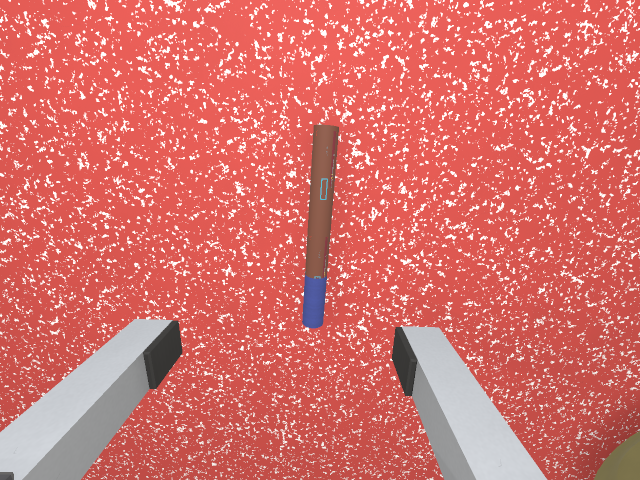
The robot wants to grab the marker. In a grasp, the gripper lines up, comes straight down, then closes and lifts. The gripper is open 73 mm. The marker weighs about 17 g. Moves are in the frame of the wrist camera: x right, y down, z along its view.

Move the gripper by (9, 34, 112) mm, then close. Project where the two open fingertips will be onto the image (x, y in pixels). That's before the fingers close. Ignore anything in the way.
(268, 328) and (364, 331)

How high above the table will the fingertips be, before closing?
12 mm

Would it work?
No.
